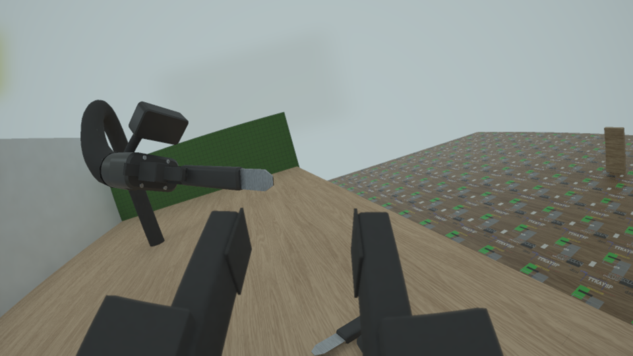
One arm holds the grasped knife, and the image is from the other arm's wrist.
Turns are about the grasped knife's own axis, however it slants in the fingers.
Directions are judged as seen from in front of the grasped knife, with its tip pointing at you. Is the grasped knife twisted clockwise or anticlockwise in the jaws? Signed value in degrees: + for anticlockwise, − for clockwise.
15
